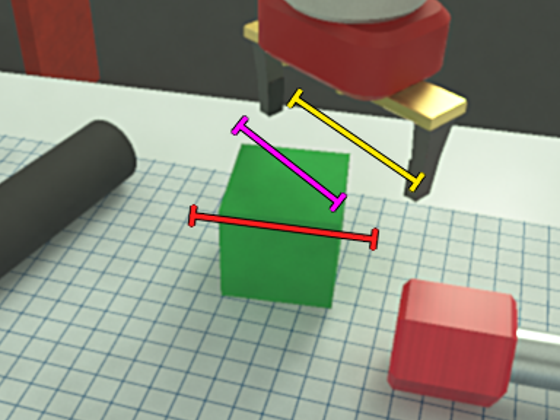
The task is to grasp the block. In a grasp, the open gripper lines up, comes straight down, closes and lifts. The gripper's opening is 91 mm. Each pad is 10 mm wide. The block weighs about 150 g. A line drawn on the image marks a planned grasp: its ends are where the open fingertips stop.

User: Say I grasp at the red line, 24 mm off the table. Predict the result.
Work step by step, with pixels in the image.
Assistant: Open fingertips: (192, 215) and (374, 239)
Way in: clear.
The fingers overlap it by 28 mm from their tips.
Width at the pads: 54 mm
Once gripped, the pads press on it head-on.
Weight: about 150 g
Center of mass: (285, 224), 1 mm horizontally from the middle of where it's gripped
The pads can hold that.
Answer: It's held firmly, and lifts cleanly.
